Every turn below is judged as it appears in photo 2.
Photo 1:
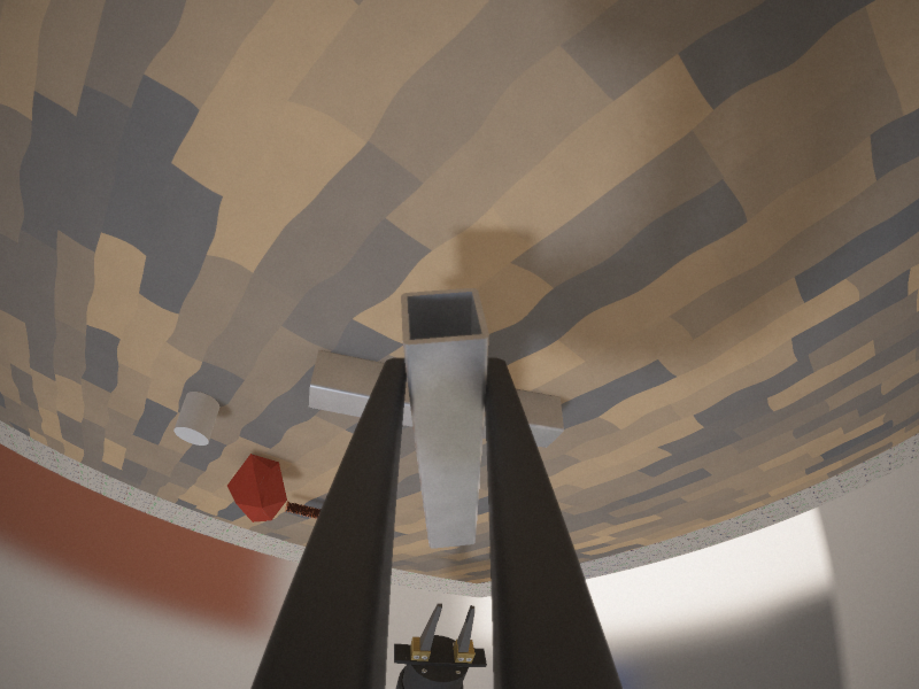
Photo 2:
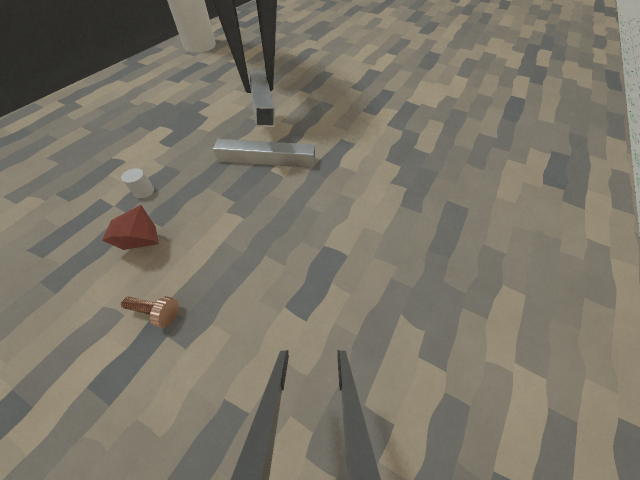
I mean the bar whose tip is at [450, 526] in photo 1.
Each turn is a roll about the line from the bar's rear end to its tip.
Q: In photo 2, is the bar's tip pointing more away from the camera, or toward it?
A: Toward
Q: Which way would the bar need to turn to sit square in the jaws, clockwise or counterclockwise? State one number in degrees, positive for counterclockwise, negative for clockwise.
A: +7
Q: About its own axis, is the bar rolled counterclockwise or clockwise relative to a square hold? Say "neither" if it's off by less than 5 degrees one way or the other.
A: Clockwise
